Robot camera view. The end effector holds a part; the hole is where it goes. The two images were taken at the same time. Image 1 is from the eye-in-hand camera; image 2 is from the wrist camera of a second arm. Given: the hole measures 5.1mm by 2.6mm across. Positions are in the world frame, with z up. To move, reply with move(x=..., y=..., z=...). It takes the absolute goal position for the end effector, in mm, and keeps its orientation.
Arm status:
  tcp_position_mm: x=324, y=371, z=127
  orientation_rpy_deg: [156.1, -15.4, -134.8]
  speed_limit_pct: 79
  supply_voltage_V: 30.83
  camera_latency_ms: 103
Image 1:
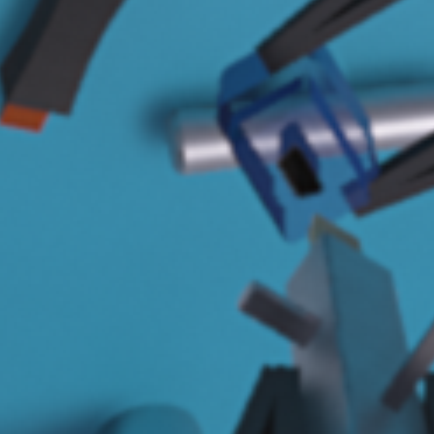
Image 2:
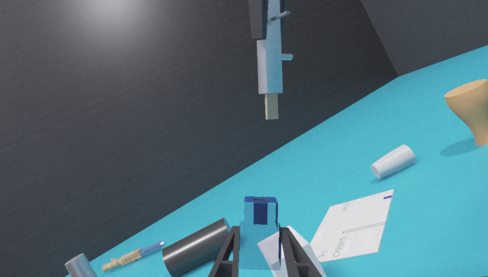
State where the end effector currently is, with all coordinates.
x=324, y=371, z=127
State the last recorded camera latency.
103 ms
